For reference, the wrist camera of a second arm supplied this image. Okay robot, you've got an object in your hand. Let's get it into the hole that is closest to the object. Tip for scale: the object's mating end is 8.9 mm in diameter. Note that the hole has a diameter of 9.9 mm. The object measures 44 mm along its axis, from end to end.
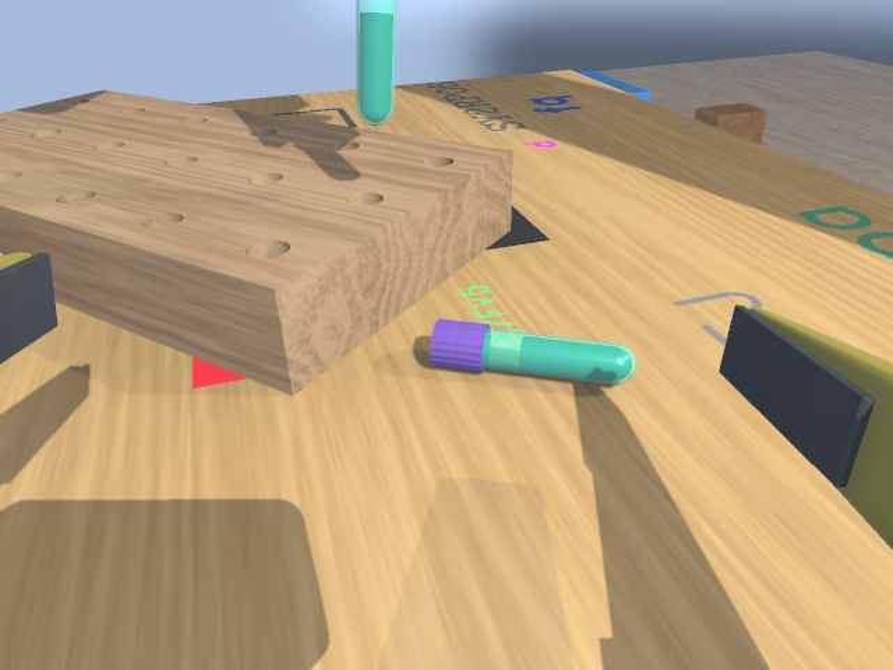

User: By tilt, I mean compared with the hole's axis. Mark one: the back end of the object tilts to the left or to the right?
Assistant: right

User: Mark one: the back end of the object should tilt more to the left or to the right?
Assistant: left

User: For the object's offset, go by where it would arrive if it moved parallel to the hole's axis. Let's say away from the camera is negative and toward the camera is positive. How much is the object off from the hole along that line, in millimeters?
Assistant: +2.6 mm

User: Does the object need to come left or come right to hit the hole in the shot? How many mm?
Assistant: Left, 4.2 mm
